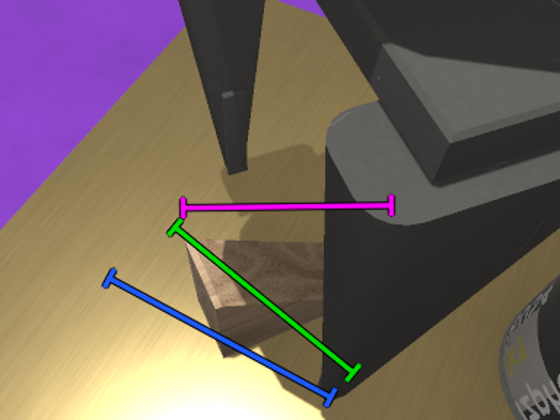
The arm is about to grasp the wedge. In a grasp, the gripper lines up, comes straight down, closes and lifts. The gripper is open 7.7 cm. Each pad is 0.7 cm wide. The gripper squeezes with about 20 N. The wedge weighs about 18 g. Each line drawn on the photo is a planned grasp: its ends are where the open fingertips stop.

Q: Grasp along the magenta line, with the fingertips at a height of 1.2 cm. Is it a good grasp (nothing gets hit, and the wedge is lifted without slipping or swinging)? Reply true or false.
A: false
